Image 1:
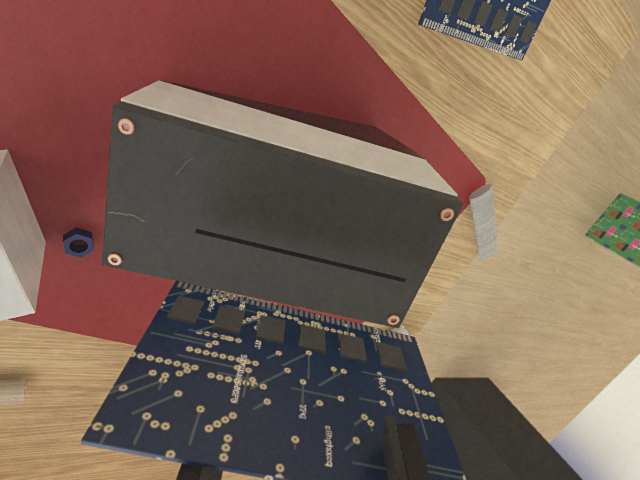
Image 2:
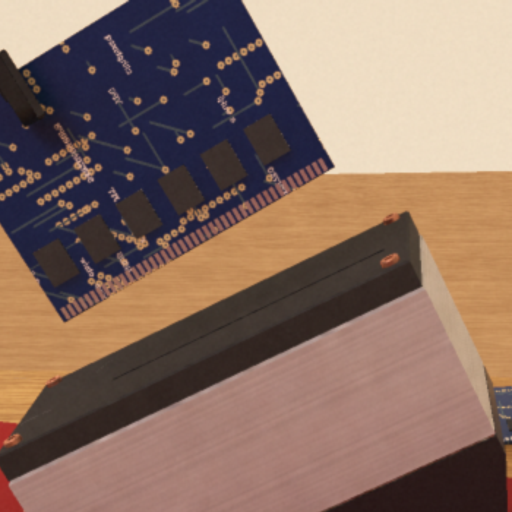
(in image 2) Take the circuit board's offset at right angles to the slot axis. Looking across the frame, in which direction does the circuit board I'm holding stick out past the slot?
To the left.

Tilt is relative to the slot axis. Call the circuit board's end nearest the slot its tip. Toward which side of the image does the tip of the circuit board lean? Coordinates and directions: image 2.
Right

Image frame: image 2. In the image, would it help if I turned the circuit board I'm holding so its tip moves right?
No

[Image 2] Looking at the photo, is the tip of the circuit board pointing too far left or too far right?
It's pointing too far right.

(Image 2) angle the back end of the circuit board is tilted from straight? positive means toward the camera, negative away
-4°

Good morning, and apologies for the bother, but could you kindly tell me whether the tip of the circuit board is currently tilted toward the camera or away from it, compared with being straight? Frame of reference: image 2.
Toward

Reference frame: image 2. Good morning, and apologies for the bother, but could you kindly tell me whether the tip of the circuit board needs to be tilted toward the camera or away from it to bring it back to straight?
Away

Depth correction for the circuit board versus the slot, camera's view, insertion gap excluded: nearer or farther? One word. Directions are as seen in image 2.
farther

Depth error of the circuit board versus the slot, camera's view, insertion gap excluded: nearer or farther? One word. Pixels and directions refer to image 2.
nearer

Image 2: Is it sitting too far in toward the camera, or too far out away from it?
Too far in toward the camera
